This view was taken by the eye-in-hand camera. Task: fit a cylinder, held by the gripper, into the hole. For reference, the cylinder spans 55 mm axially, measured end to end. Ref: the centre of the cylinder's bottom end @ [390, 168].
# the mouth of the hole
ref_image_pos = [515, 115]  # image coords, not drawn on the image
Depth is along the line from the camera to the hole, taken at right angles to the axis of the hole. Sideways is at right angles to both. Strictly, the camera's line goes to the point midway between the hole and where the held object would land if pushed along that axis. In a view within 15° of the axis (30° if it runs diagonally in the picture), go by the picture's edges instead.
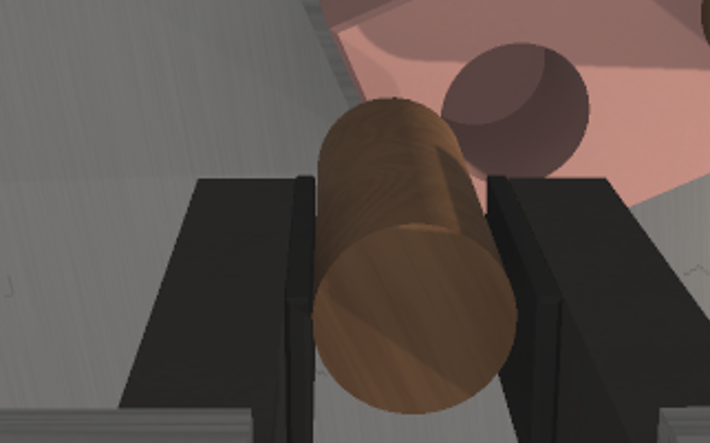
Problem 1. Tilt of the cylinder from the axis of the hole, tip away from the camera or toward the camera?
away

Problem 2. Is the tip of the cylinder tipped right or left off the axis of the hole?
right

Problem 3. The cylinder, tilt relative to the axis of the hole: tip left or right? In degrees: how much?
right, 2°

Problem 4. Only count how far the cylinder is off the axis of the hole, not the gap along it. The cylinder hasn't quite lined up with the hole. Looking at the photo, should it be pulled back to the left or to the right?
It should be pulled back to the right.

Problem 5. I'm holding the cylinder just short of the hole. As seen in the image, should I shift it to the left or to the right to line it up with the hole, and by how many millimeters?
To the right, 18 mm

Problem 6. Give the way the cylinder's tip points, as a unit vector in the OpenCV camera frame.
[0.01, -0.28, 0.96]

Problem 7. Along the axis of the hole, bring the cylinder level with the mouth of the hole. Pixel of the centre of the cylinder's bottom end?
[384, 152]
